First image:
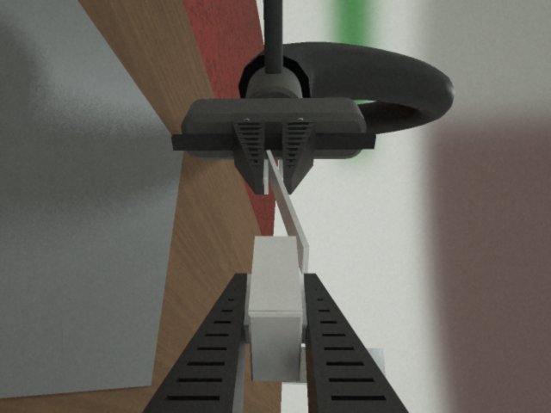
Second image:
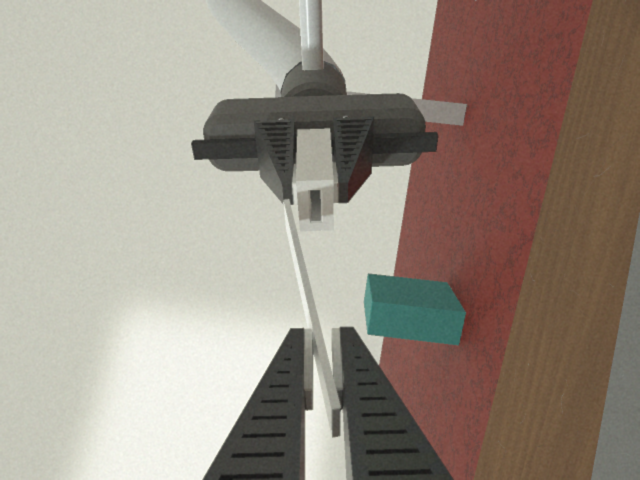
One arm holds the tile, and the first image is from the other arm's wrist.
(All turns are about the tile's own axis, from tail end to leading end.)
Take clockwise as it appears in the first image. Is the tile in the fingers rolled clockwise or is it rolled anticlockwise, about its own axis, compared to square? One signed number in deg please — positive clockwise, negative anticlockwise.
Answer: 0
